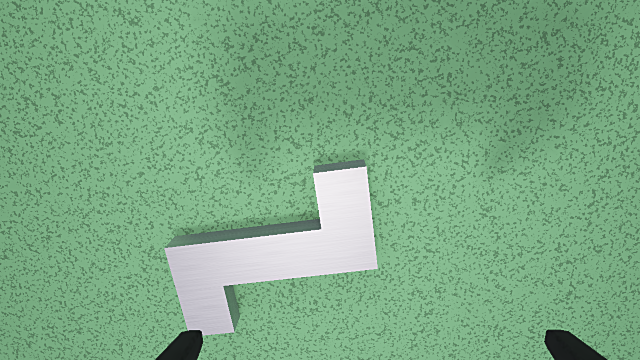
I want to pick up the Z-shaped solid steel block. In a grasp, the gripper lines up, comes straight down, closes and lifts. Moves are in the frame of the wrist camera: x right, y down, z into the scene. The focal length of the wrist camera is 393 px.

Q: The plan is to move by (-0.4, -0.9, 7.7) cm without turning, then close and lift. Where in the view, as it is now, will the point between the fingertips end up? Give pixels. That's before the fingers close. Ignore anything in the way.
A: (342, 252)

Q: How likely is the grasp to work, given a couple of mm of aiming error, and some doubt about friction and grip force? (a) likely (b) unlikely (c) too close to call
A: b

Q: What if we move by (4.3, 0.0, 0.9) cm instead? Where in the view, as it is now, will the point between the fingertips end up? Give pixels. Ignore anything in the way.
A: (508, 325)

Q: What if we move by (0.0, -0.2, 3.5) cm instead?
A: (358, 293)

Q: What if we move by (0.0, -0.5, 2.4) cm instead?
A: (362, 293)

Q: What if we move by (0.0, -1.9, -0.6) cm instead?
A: (374, 274)
